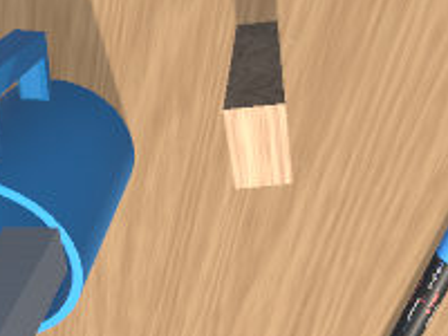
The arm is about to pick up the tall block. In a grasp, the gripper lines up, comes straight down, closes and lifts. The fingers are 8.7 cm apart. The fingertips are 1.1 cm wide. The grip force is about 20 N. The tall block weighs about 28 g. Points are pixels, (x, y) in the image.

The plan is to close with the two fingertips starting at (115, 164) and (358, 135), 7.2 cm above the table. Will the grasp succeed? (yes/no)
yes
